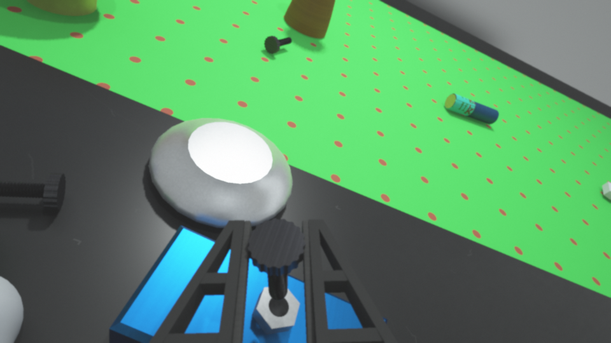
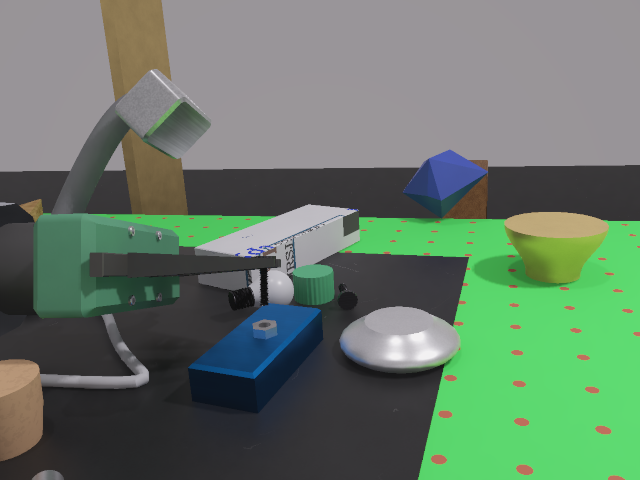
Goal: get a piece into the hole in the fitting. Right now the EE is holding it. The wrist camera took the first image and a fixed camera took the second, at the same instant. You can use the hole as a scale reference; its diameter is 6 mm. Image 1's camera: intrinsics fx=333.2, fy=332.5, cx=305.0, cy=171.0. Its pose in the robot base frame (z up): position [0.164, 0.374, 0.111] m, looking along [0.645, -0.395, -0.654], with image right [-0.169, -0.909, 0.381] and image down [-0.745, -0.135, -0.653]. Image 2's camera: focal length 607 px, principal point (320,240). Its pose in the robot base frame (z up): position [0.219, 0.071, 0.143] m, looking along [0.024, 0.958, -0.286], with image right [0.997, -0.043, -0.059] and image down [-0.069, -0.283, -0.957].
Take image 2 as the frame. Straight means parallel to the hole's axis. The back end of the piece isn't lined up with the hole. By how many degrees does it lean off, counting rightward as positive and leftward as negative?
+4°
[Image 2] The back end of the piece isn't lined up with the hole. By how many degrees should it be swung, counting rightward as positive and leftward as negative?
-4°
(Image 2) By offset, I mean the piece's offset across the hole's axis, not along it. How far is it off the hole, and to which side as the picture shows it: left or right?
0.8 mm to the right
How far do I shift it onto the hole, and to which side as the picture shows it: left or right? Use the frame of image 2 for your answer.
0.8 mm to the left
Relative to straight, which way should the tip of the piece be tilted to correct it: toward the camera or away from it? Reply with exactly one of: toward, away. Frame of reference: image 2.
away
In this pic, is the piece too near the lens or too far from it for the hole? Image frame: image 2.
Too far
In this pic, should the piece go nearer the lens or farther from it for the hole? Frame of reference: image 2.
Nearer
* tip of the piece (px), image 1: (278,291)
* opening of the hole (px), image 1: (278,306)
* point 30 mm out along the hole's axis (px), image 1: (323,253)
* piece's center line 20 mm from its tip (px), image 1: (276,250)
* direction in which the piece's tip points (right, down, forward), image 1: [-0.05, 0.70, 0.72]
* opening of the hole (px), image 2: (264,324)
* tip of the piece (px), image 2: (264,305)
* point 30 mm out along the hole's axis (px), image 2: (259,265)
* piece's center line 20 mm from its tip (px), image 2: (263,263)
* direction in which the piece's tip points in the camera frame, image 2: [0.02, 1.00, -0.05]
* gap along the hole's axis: 8.7 mm
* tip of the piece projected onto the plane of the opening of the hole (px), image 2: (265,322)
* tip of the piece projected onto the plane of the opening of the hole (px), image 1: (267,304)
